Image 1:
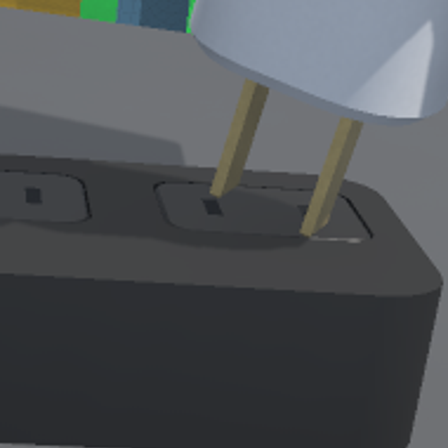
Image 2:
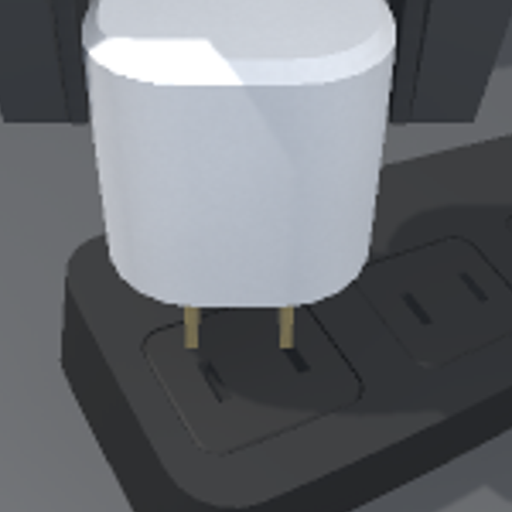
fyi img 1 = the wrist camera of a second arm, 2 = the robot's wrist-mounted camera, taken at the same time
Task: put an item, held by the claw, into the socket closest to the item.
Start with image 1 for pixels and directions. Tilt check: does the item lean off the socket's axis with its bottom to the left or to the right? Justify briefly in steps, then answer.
Bottom at (267, 210)
20 mm back along its center line: (319, 57)
If it were straight, that would be at (291, 48)
The difference has a component of 29.2 px to the right
At about 8.38 px/mm, that's 29.2 / 8.38 = 3.5 mm
Its tail end leans asin(3.5 / 20) = 10° that way, so its bottom points to the left
Final answer: Left
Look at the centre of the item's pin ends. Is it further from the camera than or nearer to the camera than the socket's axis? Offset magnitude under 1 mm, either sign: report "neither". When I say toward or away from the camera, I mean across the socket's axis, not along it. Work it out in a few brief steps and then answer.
Image 1: bottom at (267, 210), socket at (260, 209)
Image 2: bottom at (238, 332), socket at (254, 366)
Let g be the gap along the axis, d the offset away from image 1's camera, and s the offset to the right in image 1
s ≈ 0.9 mm
In image 1 it looks 0.0 mm out along the axis: 0.96 g + 0.28 d = 0.0
In image 2 it looks 3.8 mm out along the axis: 0.62 g - 0.65 d - 0.44 s = 3.8
Solving: g = 1.5 mm, d = -5.1 mm
Final answer: Nearer
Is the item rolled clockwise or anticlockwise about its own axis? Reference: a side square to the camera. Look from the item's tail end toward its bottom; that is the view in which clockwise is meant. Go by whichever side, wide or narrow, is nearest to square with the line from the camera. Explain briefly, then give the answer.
Across its bottom, its midline runs from (218, 189) to (318, 232)
Square to the camera, that would run from (214, 193) to (321, 228)
So it's rolled about 14° clockwise
Final answer: Clockwise
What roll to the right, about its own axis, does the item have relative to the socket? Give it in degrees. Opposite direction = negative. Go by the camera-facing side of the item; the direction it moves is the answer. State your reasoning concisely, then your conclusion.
Across its bottom, its midline runs from (218, 189) to (318, 232)
Matched to the socket, that would run from (214, 198) to (320, 222)
So it's rolled about 30° to the left
Final answer: -30
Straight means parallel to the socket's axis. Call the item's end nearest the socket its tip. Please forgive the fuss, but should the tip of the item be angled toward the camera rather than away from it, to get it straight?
Yes
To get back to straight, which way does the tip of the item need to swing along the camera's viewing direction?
Toward the camera
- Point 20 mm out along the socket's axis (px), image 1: (283, 52)
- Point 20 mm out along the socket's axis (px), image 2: (288, 270)
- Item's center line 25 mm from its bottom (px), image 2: (238, 196)
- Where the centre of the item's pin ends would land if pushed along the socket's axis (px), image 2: (236, 339)
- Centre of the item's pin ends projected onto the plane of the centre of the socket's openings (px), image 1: (266, 222)
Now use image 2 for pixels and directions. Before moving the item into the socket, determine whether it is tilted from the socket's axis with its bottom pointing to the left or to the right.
Right
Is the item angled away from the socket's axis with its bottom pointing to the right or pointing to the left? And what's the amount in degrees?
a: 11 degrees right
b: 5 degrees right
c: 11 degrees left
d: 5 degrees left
a
